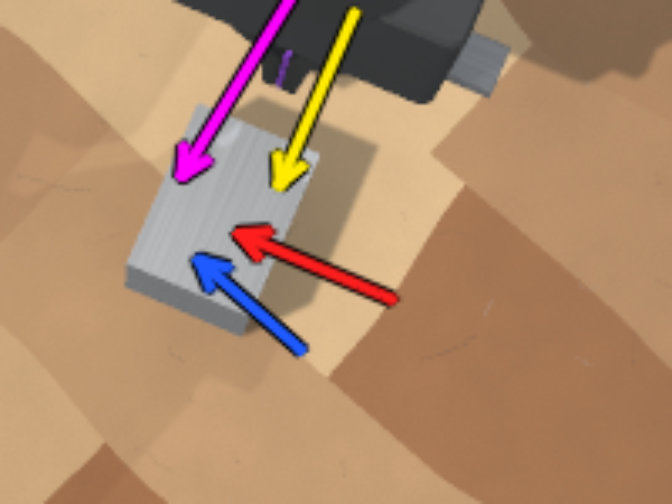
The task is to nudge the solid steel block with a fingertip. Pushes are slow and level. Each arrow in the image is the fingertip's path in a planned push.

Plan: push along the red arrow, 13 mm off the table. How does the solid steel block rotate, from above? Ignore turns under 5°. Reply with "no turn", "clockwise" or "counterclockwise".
no turn
